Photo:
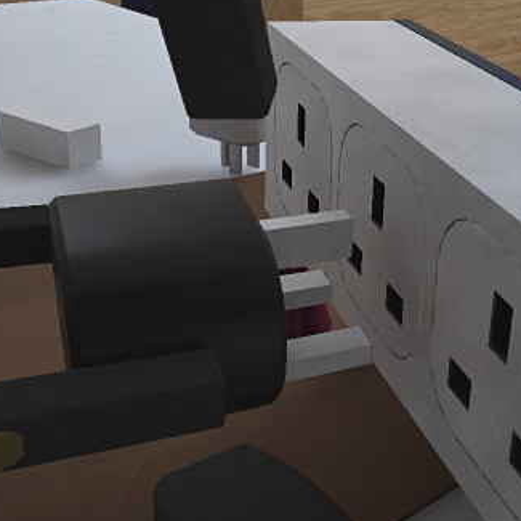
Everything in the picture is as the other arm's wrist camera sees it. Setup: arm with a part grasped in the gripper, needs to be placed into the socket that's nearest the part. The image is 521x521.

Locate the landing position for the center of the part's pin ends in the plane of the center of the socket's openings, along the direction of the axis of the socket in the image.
(398, 261)
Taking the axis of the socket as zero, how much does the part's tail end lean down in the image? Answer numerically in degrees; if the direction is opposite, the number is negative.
1
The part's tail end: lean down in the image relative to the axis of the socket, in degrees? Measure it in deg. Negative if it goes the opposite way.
1
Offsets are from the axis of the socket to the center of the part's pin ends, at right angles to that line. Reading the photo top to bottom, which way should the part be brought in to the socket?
Toward the top
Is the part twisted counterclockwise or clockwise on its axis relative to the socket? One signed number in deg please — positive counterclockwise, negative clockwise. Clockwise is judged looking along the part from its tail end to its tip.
-2
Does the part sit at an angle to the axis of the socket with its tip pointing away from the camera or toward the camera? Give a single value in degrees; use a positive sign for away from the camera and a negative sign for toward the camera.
-1
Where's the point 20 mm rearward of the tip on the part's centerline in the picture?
(239, 287)
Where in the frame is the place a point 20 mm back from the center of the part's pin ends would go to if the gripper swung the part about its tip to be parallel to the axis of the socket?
(239, 285)
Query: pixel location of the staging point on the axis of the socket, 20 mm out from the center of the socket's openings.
(277, 250)
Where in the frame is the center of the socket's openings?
(376, 237)
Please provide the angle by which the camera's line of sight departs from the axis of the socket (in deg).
69°
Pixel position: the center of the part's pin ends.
(348, 269)
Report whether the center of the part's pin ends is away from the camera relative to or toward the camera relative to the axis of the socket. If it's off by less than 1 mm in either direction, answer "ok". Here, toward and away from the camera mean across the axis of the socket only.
toward
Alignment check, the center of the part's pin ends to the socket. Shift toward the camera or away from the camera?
away
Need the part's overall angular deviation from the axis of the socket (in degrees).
1°
